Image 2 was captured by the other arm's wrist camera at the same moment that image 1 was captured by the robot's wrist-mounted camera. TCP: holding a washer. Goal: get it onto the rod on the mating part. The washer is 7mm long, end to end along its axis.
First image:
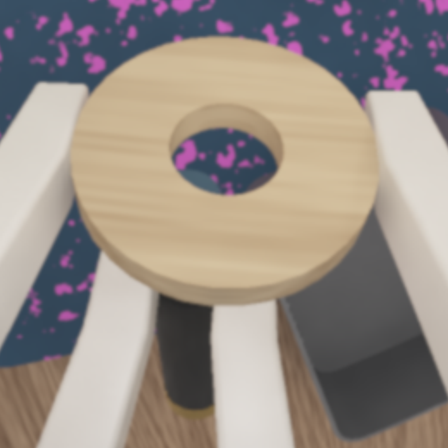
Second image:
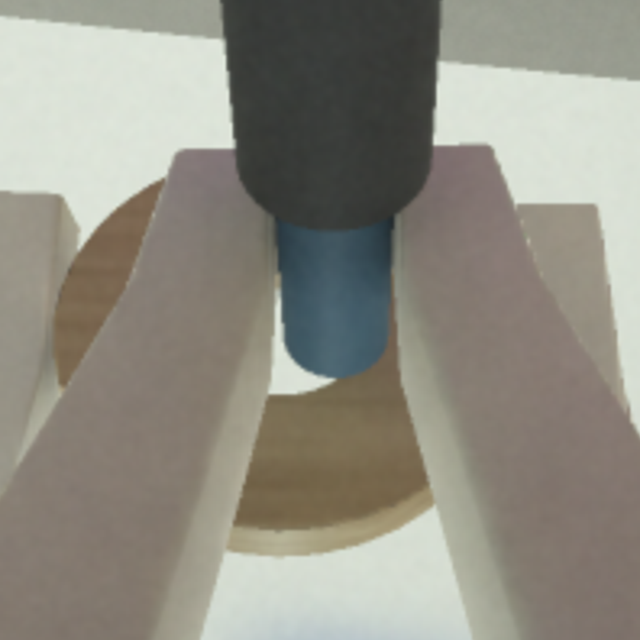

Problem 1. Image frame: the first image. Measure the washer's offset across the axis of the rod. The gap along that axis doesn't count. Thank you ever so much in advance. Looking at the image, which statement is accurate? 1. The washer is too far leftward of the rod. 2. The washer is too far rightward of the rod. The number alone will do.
2
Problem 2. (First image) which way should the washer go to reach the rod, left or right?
left
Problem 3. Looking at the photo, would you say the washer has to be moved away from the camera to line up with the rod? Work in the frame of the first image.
No
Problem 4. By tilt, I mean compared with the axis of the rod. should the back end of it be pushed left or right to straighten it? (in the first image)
left
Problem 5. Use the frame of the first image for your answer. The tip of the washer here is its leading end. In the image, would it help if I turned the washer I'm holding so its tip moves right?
Yes
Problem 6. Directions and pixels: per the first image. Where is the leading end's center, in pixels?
(223, 170)
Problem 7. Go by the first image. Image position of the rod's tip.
(187, 196)
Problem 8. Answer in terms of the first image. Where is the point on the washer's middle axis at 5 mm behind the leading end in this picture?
(225, 153)
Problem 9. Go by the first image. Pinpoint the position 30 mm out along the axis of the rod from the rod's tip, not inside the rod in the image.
(182, 78)
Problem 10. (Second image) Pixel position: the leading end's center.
(282, 321)
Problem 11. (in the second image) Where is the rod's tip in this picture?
(335, 333)
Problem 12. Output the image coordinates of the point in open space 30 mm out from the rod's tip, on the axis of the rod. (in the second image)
(336, 465)
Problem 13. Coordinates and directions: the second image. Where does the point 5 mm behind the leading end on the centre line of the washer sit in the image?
(281, 346)
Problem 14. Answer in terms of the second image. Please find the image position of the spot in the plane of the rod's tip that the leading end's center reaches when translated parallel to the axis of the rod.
(281, 305)
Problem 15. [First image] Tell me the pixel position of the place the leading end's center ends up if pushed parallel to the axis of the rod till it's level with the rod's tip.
(223, 181)
